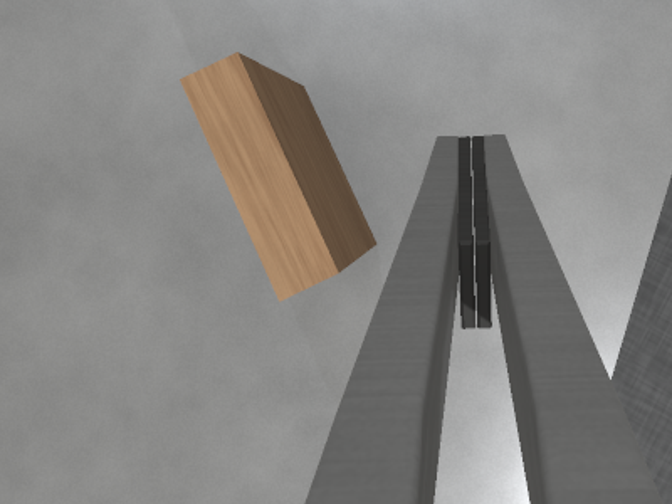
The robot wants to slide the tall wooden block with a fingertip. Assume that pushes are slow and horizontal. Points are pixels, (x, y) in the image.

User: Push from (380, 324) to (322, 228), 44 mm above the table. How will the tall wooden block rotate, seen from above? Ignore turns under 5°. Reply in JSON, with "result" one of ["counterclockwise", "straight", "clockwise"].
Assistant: {"result": "straight"}
